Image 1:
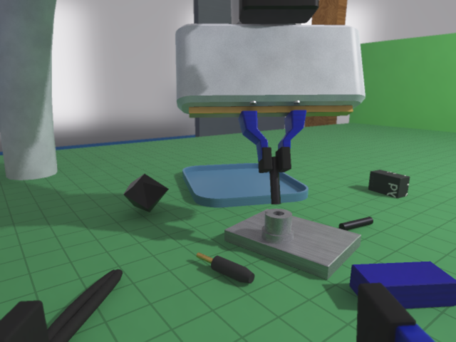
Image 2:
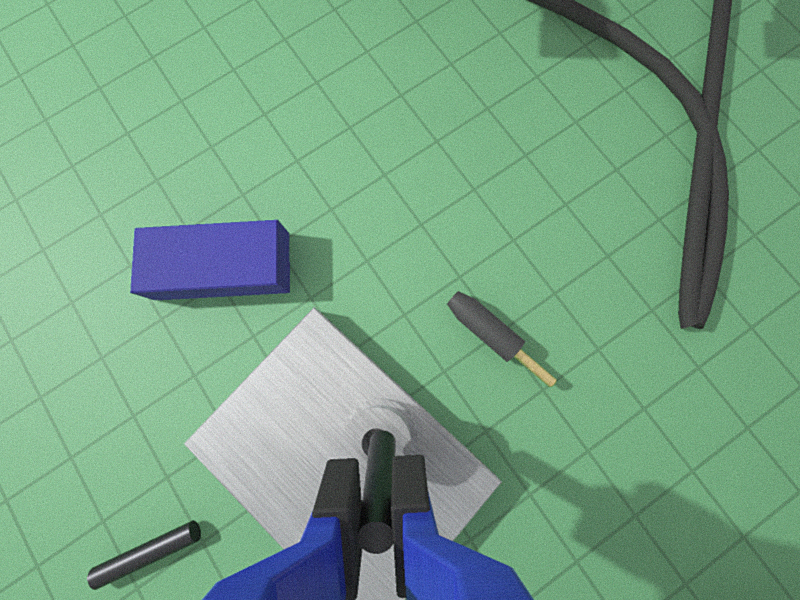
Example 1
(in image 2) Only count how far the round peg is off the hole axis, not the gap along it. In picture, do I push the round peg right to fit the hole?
No
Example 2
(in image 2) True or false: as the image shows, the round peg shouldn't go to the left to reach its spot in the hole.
False
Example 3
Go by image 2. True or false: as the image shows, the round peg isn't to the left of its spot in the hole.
True
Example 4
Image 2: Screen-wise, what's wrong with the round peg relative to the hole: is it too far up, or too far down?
It's too far up on the screen.
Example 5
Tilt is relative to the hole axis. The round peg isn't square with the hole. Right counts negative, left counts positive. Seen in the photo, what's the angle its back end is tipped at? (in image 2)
-2°
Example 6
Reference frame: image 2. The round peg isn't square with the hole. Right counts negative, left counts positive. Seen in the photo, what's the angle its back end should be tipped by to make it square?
2°
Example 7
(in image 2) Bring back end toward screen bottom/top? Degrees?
Toward screen top, 22°
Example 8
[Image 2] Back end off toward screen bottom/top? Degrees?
Toward screen bottom, 22°
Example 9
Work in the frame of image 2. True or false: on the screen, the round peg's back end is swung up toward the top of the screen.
False
